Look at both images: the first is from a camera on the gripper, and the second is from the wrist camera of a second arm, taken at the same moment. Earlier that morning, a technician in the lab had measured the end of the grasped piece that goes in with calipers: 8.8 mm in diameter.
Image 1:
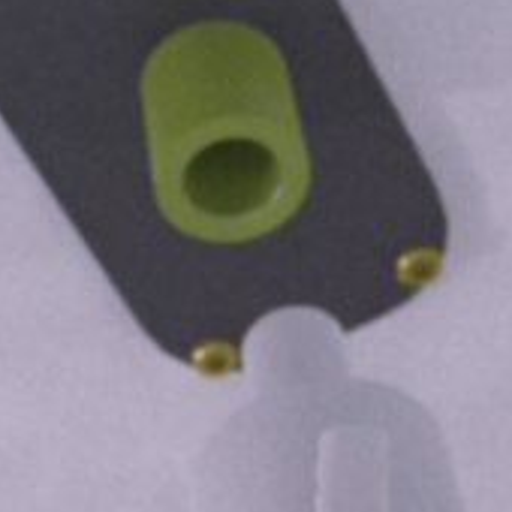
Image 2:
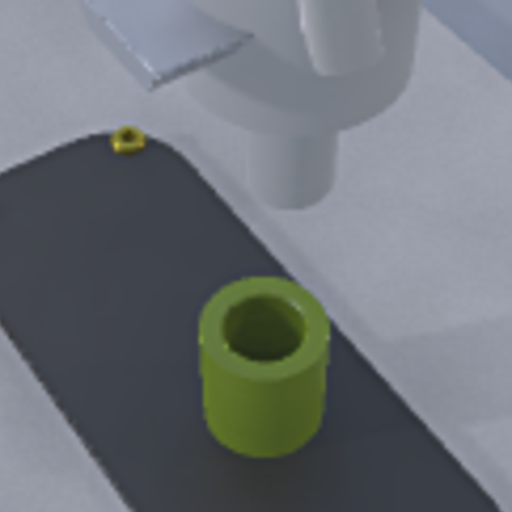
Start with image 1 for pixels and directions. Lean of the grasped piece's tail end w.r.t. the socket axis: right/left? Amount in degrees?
0°
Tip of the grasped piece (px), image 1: (292, 344)
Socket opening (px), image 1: (232, 179)
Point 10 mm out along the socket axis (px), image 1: (245, 245)
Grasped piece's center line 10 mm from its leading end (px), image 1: (309, 427)
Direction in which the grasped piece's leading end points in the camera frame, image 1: [-0.19, -0.49, 0.85]
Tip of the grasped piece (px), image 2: (290, 178)
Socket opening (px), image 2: (264, 327)
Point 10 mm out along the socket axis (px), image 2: (264, 270)
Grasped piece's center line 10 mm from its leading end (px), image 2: (292, 101)
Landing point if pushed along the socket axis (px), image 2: (285, 324)
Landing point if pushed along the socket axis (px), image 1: (258, 178)
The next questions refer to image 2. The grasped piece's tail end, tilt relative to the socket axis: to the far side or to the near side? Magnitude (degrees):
0°
